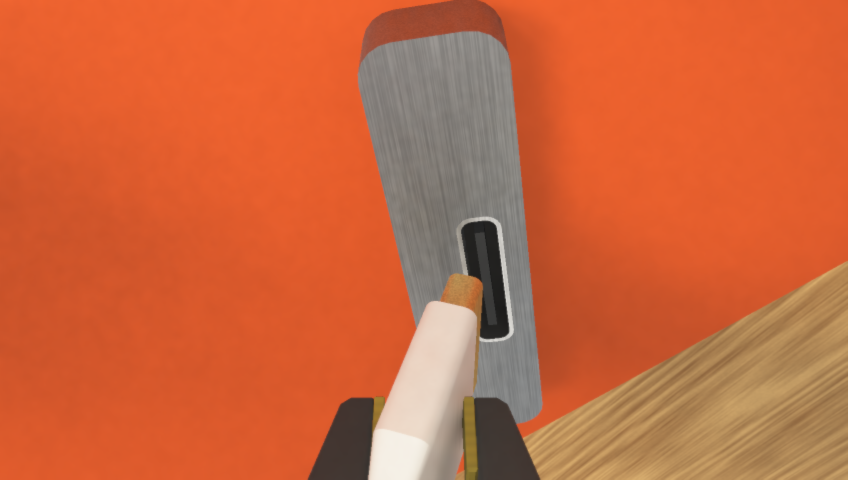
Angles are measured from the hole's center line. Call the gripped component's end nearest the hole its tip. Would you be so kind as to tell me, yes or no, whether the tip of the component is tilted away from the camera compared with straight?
No
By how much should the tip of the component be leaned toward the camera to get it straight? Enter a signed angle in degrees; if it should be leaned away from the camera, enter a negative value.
-2°
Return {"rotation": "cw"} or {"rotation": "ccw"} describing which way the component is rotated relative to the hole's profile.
{"rotation": "cw"}
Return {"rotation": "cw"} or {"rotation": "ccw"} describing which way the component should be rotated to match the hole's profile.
{"rotation": "ccw"}
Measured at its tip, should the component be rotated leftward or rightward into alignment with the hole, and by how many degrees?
Leftward, 18°
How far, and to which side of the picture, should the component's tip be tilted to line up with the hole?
18° to the left
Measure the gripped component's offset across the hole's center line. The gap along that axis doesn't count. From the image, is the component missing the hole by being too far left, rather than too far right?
Yes
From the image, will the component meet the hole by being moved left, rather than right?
No
